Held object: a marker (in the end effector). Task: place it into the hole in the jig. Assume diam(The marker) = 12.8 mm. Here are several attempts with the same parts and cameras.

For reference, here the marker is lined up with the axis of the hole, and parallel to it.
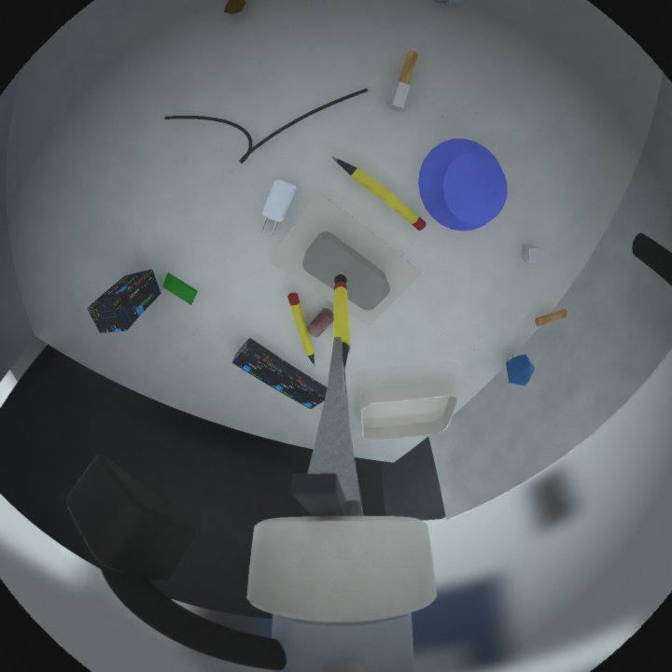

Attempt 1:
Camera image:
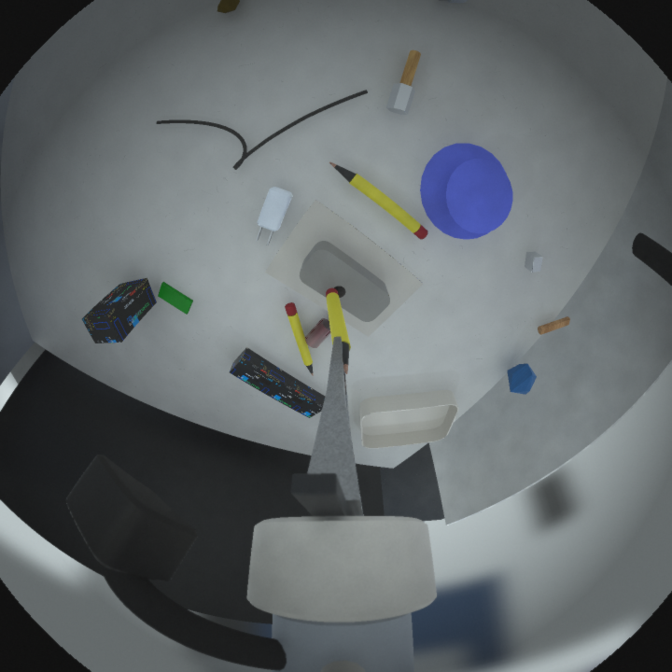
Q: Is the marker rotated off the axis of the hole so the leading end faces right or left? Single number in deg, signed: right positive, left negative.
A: -5
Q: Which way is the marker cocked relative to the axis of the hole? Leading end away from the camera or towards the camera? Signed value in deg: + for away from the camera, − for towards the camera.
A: 5

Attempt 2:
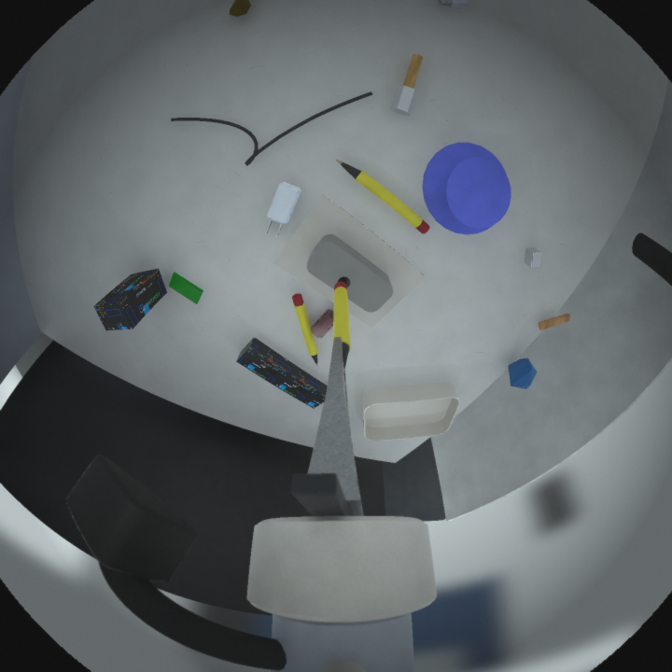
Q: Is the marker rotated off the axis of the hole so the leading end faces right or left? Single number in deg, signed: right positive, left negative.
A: -1
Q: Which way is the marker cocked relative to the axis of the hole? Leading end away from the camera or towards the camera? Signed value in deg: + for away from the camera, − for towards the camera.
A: 0

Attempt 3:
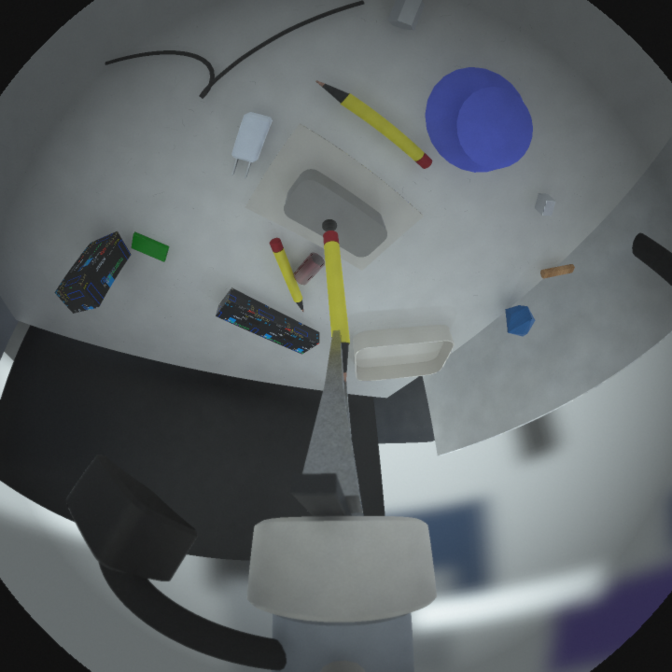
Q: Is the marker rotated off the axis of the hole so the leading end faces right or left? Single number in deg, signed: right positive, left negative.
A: -2
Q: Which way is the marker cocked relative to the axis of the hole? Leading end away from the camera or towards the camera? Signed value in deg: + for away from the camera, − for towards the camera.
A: -19

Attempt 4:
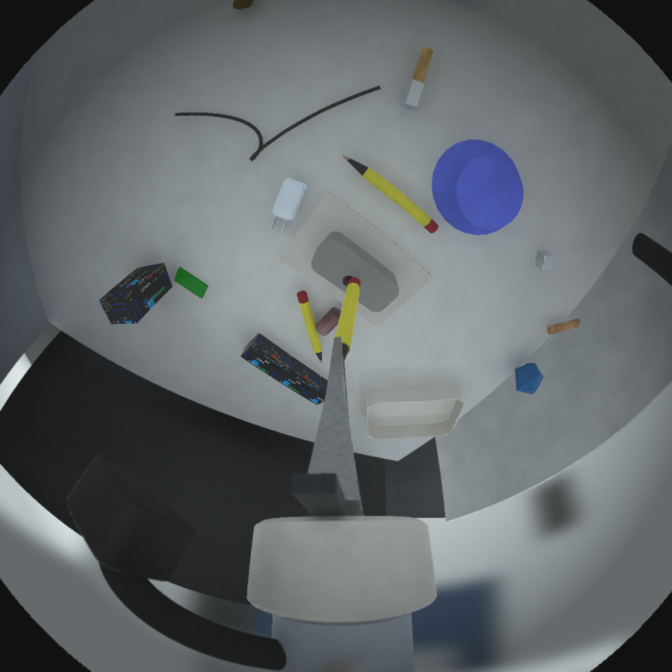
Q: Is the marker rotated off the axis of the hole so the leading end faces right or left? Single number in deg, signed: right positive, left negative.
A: 4
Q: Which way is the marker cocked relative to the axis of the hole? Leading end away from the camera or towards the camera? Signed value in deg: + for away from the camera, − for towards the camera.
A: -2

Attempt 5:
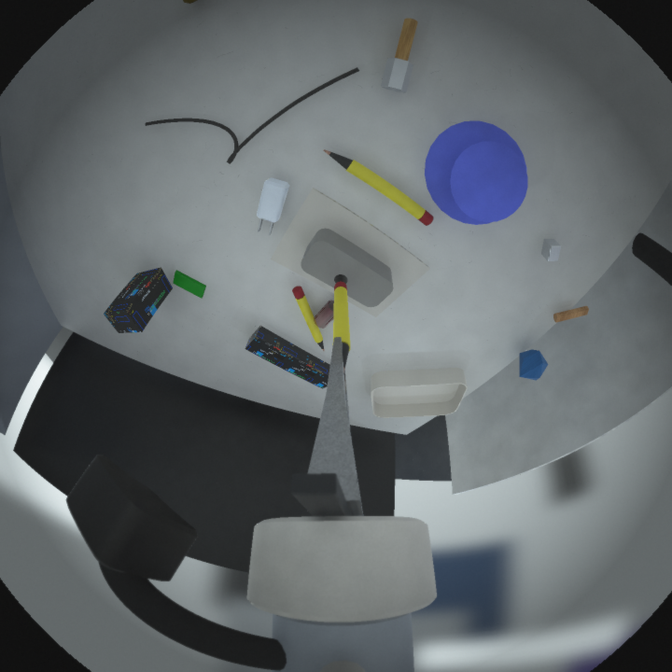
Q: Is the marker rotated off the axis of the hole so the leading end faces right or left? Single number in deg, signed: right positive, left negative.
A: -4
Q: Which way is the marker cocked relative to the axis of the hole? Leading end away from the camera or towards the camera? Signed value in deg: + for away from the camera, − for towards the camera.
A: 11

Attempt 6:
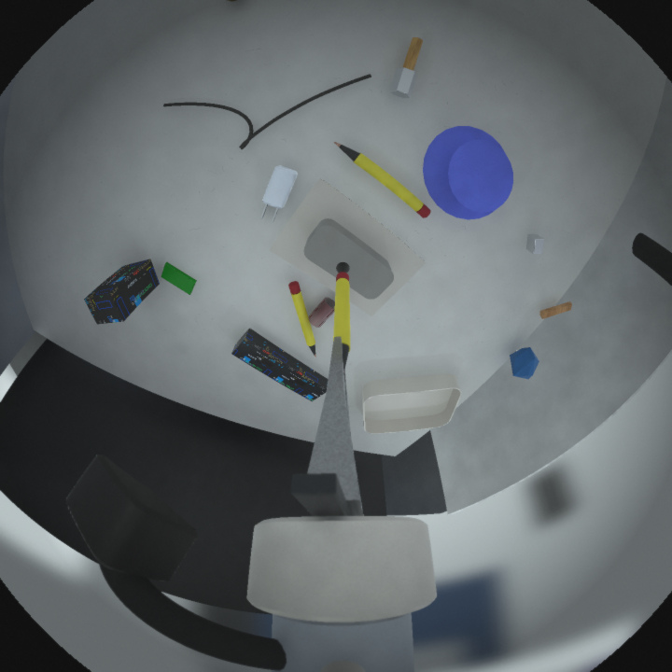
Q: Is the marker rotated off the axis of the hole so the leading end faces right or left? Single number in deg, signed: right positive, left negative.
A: 1
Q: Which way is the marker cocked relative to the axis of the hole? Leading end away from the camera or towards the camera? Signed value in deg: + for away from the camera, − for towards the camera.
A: -6

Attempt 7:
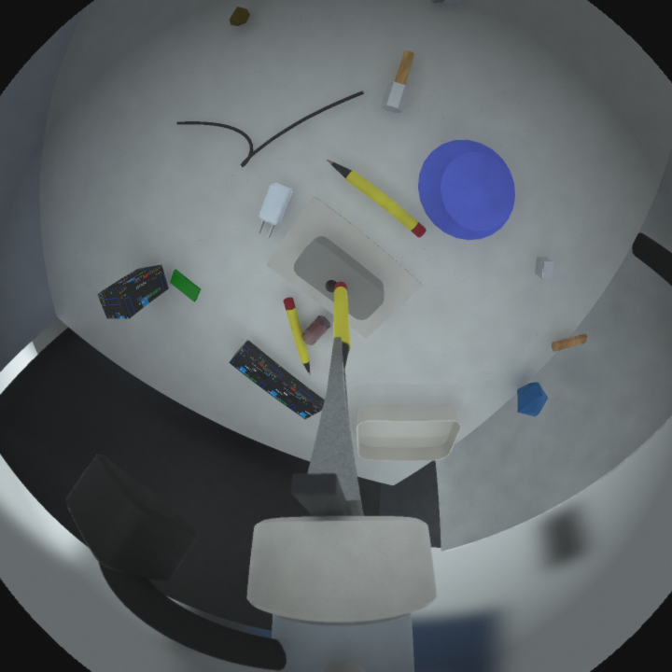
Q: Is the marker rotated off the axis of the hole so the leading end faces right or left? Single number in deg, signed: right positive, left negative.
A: -9
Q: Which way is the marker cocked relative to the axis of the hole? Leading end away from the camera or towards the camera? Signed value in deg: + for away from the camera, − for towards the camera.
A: -1
